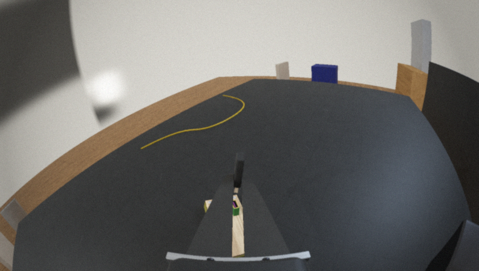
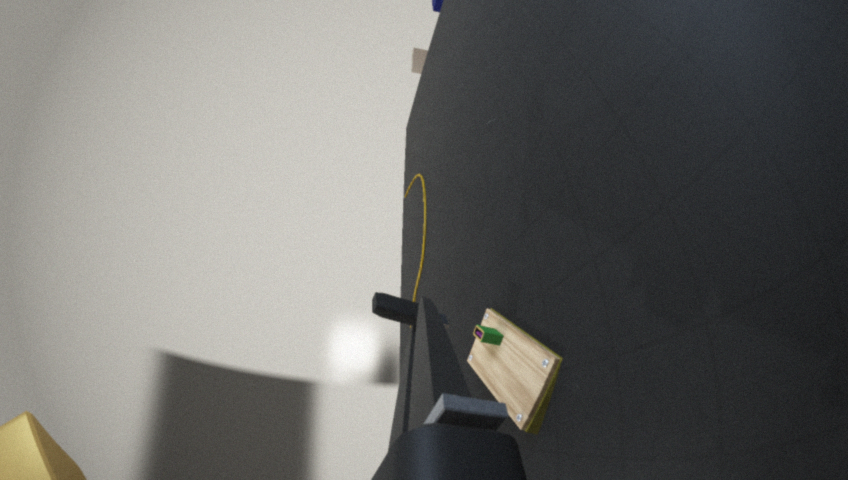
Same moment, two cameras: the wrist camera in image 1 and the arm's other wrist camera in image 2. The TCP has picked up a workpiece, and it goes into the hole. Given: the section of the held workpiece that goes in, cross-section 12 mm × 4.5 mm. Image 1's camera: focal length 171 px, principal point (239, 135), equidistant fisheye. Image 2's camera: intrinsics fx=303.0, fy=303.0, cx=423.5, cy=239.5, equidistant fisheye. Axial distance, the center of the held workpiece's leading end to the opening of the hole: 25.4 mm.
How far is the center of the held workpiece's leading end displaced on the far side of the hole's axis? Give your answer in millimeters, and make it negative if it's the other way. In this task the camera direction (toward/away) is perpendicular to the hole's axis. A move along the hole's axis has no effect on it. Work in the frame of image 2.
+1.8
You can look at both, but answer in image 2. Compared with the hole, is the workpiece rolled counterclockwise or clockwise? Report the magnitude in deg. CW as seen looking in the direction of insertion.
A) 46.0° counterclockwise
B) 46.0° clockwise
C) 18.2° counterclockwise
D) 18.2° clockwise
D
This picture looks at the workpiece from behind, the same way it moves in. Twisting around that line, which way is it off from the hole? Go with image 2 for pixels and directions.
Clockwise.
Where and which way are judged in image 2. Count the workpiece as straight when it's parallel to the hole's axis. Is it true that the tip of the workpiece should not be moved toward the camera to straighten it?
No
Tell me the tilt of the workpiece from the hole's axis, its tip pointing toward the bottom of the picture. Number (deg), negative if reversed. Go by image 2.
+1.2
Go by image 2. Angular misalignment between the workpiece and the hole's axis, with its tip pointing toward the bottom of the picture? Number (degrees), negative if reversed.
+1.2
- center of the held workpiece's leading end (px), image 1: (236, 189)
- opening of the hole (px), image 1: (234, 204)
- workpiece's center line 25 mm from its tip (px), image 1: (238, 174)
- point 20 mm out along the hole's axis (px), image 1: (235, 193)
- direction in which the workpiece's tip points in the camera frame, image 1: [-0.10, 0.86, 0.49]
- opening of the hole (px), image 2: (478, 333)
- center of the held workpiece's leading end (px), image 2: (446, 322)
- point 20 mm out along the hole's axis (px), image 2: (453, 327)
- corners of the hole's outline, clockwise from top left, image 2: (476, 326), (483, 332), (480, 339), (474, 333)
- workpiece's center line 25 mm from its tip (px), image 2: (413, 313)
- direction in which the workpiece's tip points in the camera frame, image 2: [0.89, 0.33, 0.31]
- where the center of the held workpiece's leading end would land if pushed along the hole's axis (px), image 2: (478, 329)
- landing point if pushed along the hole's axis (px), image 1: (235, 202)
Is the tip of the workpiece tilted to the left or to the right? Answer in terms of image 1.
The tip is tilted to the left.
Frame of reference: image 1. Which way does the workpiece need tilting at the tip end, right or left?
Right
